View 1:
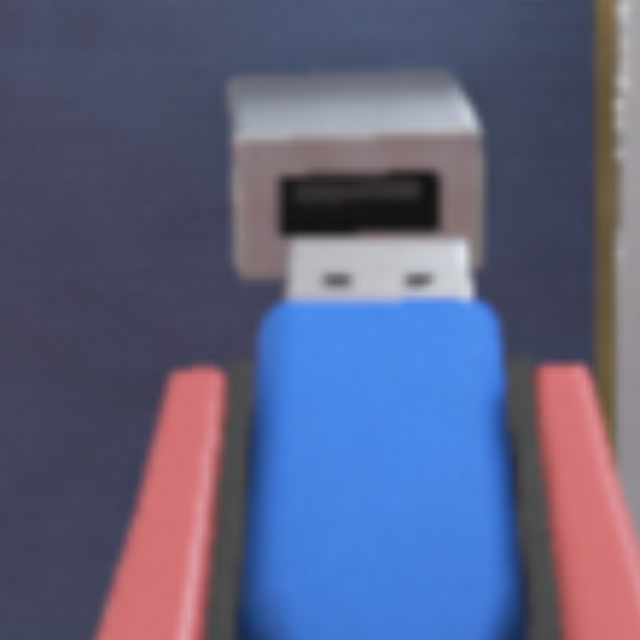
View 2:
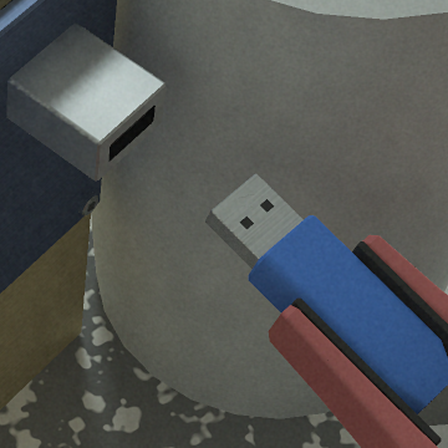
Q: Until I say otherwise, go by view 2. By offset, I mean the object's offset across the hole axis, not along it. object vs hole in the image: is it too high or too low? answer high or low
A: high
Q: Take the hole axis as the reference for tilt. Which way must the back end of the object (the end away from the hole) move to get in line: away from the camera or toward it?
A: Toward it
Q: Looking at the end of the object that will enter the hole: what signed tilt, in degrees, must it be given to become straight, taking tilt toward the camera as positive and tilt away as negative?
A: -9°
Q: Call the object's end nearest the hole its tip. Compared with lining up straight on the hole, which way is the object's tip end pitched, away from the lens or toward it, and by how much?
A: Toward the lens, 9°
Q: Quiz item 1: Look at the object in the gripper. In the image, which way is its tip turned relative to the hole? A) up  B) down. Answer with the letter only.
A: A
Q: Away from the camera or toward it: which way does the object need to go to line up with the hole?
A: away
